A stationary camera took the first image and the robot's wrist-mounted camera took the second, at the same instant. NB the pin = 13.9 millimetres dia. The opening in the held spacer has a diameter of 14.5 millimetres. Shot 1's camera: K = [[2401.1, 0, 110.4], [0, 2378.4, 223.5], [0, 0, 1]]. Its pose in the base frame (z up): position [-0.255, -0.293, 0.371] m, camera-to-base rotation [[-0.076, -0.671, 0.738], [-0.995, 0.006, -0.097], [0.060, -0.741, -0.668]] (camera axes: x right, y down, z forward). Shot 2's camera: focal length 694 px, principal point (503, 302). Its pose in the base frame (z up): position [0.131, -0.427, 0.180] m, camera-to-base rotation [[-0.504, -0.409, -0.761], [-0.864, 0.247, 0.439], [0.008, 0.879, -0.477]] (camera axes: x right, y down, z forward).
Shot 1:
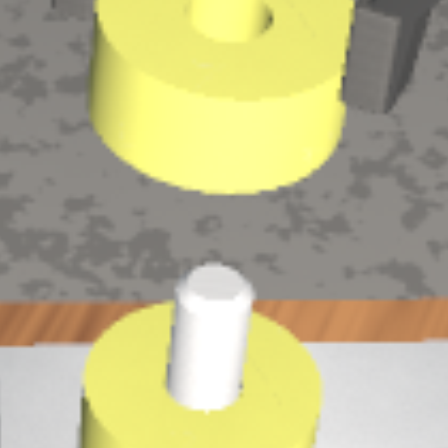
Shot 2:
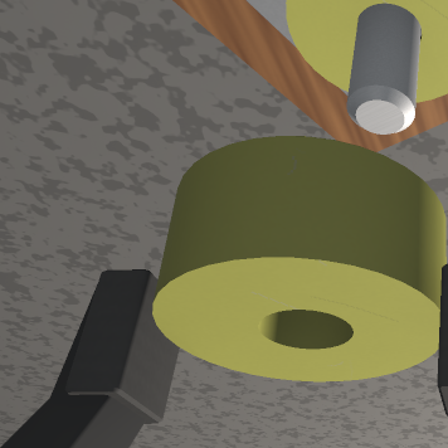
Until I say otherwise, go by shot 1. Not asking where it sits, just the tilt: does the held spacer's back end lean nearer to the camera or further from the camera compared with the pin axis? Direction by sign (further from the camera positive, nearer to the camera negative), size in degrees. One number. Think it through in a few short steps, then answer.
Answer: Leading end at (214, 107)
20 mm back along its center line: (228, 17)
If it were straight, that would be at (225, 15)
The difference has a component of 1.8 px nearer to the camera
At about 3.57 px/mm, that's 1.8 / 3.57 = 0.5 mm
Its back end leans asin(0.5 / 20) = 1° that way, so its leading end points further from the camera
=> -1

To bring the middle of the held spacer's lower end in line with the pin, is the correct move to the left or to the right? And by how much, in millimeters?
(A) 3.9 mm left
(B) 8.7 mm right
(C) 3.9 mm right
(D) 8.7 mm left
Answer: C

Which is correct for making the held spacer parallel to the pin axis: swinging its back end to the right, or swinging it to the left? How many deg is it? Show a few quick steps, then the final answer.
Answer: Leading end at (214, 107)
20 mm back along its center line: (228, 17)
If it were straight, that would be at (225, 15)
The difference has a component of 3.6 px to the right
At about 6.01 px/mm, that's 3.6 / 6.01 = 0.6 mm
Its back end leans asin(0.6 / 20) = 2° that way, so its leading end points to the left
=> 2 degrees left

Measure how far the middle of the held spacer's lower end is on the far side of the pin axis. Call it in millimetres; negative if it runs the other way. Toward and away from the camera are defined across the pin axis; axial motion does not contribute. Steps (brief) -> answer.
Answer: Shot 1: leading end at (214, 107), pin at (215, 283)
Shot 2: leading end at (317, 221), pin at (380, 117)
Let g be the gap along the axis, d the offset away from shot 1's camera, and s the offset to the right in shot 1
s ≈ -3.9 mm
In shot 1 it looks 30.3 mm out along the axis: 0.73 g + 0.68 d = 30.3
In shot 2 it looks 18.8 mm out along the axis: 0.73 g - 0.57 d - 0.36 s = 18.8
Solving: g = 31.9 mm, d = 10.3 mm
=> 10.3

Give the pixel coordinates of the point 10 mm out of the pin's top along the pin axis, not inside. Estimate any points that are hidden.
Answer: (220, 242)

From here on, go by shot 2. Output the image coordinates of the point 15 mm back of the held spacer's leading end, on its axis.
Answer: (309, 298)

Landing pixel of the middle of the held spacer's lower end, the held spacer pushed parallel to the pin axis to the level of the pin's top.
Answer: (336, 86)

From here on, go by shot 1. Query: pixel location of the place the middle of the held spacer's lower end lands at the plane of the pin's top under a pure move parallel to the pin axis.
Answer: (199, 242)

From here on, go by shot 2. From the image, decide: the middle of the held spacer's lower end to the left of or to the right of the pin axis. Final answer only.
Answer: left

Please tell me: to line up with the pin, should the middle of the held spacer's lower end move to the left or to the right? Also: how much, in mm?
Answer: 9.1 mm right
